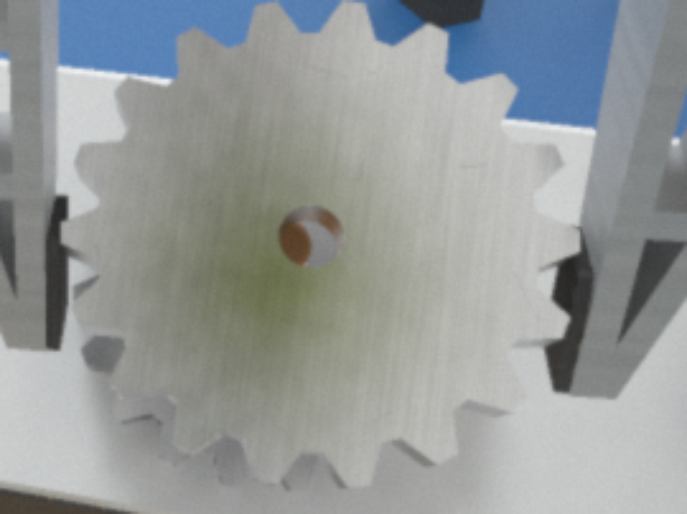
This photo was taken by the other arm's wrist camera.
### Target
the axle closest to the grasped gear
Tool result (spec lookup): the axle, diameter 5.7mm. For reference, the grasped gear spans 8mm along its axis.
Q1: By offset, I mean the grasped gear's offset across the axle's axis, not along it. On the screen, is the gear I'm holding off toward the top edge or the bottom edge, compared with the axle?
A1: bottom
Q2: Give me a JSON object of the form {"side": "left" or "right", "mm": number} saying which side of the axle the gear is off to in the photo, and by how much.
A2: {"side": "right", "mm": 2.1}
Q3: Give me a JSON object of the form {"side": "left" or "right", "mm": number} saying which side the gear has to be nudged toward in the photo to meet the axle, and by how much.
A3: {"side": "left", "mm": 2.1}
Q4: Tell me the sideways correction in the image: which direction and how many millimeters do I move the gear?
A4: Left, 2.1 mm
